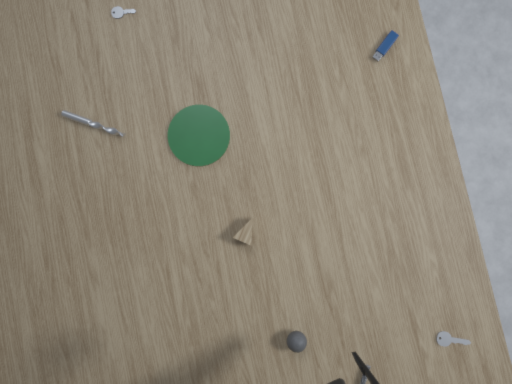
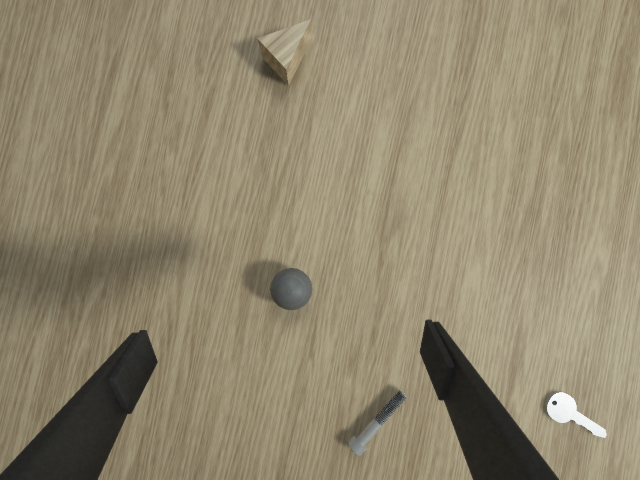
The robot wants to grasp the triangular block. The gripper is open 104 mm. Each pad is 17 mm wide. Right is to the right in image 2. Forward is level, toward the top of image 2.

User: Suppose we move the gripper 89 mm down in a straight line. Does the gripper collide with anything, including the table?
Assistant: No
